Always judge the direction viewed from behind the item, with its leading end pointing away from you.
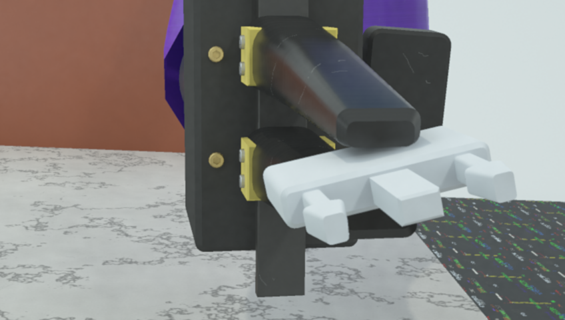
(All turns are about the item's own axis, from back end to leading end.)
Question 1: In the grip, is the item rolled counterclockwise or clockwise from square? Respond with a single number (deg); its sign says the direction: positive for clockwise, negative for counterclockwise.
12
